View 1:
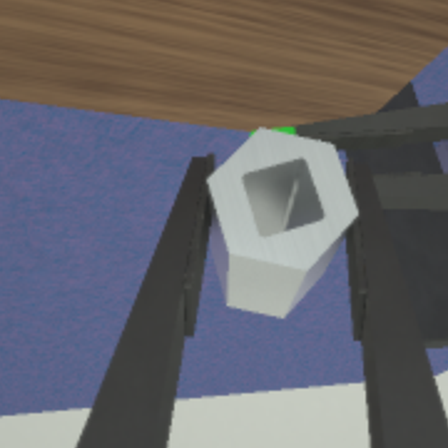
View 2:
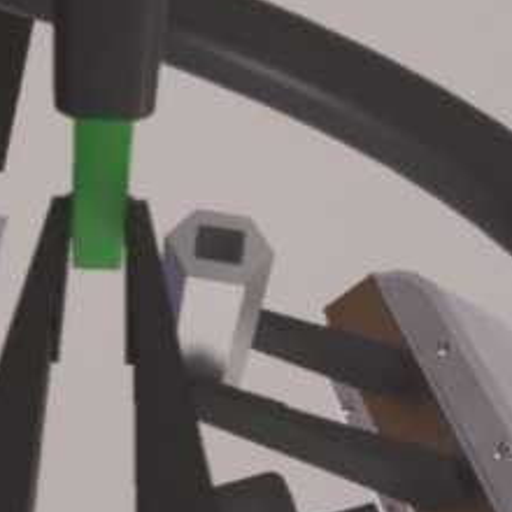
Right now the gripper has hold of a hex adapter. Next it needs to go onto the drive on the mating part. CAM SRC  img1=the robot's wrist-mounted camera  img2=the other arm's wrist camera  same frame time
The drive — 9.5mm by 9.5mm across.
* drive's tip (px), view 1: (275, 149)
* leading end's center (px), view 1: (266, 263)
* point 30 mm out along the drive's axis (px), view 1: (276, 91)
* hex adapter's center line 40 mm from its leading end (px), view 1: (280, 207)
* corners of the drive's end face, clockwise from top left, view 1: (250, 131), (293, 126), (300, 167), (255, 173)
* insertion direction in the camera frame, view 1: [-0.06, 0.37, 0.93]
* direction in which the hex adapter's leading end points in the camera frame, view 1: [-0.12, 0.38, 0.92]
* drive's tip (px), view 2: (97, 250)
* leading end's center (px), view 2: (219, 244)
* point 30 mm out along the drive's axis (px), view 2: (93, 339)
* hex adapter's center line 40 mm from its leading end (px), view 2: (196, 362)
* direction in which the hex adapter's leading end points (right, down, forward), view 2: [0.07, -0.77, -0.63]
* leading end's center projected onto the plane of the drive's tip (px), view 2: (221, 236)
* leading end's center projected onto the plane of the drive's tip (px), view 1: (266, 266)
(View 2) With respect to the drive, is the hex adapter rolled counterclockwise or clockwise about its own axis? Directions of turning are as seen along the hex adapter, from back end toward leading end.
counterclockwise
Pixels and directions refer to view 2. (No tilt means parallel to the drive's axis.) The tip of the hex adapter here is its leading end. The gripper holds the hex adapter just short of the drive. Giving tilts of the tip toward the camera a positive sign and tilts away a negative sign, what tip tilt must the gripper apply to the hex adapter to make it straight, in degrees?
+3°
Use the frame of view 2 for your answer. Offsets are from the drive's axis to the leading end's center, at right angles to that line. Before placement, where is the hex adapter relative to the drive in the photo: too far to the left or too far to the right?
It's too far to the right.
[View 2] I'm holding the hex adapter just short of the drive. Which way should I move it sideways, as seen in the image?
Left.
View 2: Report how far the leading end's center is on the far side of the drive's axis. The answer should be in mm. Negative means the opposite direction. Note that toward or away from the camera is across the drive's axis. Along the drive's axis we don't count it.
8.2
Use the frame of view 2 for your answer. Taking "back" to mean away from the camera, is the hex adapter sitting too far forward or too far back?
too far back
